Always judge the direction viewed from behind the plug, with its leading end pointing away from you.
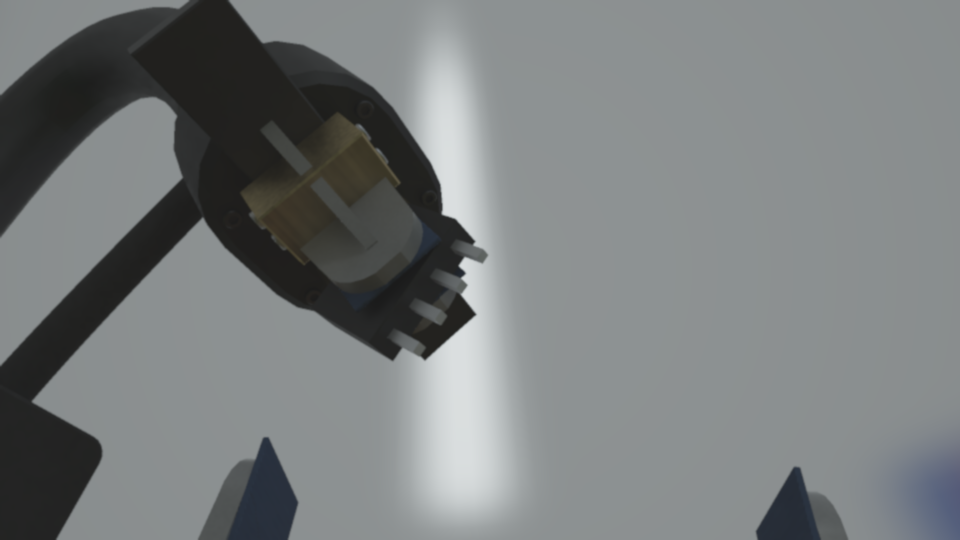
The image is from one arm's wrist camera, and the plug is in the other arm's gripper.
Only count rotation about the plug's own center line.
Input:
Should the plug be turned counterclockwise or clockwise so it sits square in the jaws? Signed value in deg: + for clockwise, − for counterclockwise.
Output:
-5
